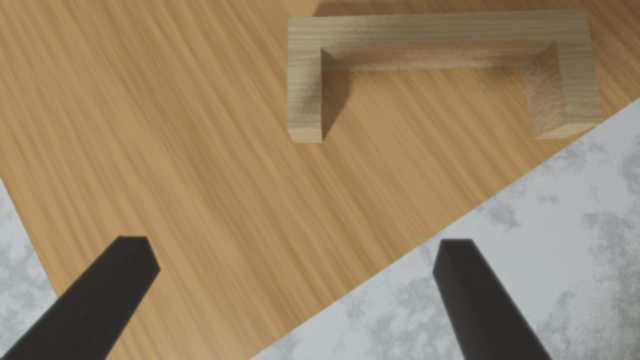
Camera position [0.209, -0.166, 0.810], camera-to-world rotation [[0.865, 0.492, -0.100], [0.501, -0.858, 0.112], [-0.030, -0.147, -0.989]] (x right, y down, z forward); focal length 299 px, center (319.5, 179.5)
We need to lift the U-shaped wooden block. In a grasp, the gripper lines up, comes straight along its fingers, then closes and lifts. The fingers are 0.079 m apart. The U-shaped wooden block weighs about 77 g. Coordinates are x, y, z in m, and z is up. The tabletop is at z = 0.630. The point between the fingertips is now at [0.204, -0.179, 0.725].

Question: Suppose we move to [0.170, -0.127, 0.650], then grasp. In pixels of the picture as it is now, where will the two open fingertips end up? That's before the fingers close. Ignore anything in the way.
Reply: [234, 127] and [376, 127]

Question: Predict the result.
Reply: It's held firmly, and lifts cleanly.
